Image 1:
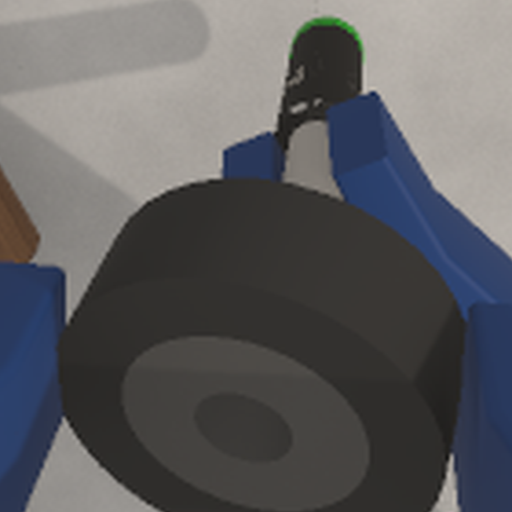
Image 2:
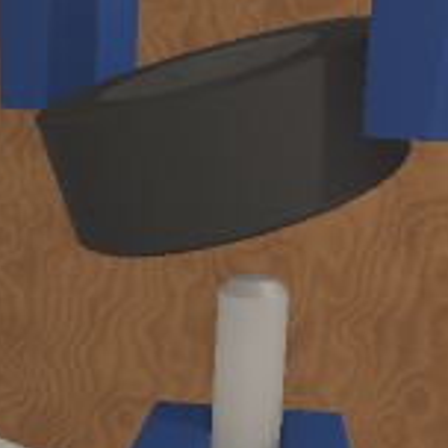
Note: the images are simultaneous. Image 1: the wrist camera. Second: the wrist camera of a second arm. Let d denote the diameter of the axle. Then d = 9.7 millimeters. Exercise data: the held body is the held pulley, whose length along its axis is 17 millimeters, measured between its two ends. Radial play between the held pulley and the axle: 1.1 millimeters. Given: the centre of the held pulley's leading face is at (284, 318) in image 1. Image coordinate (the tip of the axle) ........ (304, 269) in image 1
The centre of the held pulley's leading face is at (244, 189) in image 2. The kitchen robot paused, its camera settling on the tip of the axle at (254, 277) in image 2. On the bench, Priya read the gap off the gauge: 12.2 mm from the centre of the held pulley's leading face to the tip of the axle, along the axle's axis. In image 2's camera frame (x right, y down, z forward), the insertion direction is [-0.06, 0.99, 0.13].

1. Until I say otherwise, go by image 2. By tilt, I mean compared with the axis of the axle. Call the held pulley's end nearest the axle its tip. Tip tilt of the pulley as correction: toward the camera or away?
As correction, the tip should be tilted 9.8° toward the camera.
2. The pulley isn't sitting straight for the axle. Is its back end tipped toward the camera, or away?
Toward
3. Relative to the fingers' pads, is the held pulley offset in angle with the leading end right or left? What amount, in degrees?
Right, 11.1 deg
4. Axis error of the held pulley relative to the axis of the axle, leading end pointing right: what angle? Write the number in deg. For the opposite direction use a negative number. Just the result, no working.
18.5
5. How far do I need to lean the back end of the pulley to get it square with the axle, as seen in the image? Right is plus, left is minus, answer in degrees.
18.5°
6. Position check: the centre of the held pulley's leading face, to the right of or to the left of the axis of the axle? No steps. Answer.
Left
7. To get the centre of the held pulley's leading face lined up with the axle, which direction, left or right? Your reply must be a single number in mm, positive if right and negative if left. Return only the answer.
2
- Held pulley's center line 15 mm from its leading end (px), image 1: (249, 411)
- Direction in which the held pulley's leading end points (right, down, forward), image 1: [0.26, -0.56, 0.78]
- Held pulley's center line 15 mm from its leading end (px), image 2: (214, 83)
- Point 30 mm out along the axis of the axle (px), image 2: (266, 58)
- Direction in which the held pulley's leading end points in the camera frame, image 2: [0.26, 0.92, 0.30]
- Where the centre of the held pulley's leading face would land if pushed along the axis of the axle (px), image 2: (239, 276)
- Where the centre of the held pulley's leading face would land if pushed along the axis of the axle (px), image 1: (289, 273)
